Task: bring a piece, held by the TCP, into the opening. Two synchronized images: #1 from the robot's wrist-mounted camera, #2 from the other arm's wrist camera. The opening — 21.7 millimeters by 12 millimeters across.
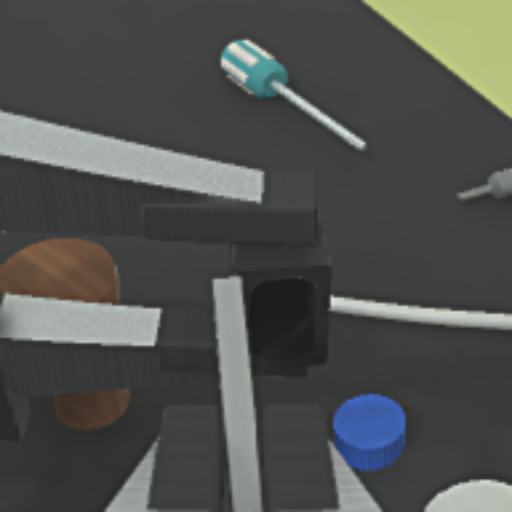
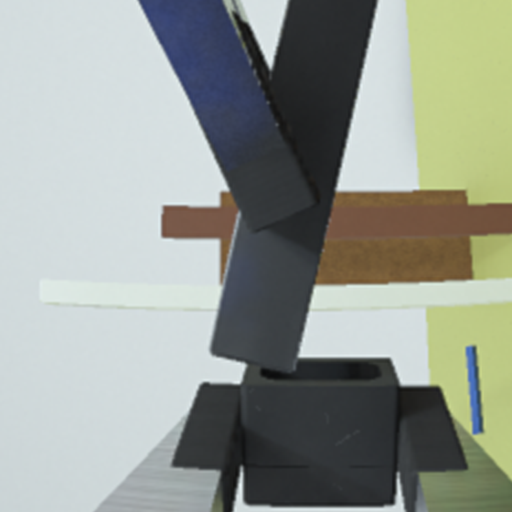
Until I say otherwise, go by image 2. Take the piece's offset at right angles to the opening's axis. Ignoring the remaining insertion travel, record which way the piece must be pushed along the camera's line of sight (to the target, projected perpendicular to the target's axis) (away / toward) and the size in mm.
Away, 9.7 mm
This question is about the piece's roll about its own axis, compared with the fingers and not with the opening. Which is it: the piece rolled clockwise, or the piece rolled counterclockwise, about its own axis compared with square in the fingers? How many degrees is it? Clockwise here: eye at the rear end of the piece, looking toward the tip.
2° counterclockwise
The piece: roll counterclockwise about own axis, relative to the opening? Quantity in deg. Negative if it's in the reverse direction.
2
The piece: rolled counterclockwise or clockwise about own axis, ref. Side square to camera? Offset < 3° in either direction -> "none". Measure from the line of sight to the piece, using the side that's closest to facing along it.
none
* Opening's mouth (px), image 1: x=283, y=321
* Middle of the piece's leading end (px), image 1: x=228, y=297
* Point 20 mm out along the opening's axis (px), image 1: x=295, y=402
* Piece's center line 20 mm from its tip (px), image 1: x=237, y=397
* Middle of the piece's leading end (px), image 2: x=251, y=362
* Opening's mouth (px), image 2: x=320, y=370
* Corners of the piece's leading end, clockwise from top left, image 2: x=212, y=350, x=290, y=367, x=290, y=373, x=210, y=356
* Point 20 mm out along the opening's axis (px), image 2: x=321, y=263
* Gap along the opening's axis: 4.5 mm
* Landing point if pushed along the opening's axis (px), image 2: x=251, y=387
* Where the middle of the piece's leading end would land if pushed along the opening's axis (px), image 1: x=226, y=280
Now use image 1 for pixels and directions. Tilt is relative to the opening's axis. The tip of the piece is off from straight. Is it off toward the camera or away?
toward
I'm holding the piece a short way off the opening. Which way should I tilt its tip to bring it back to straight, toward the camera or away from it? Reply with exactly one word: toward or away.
away
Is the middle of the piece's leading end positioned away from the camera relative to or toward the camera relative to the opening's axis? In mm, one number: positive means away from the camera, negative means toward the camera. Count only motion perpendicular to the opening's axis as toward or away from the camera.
-12.2
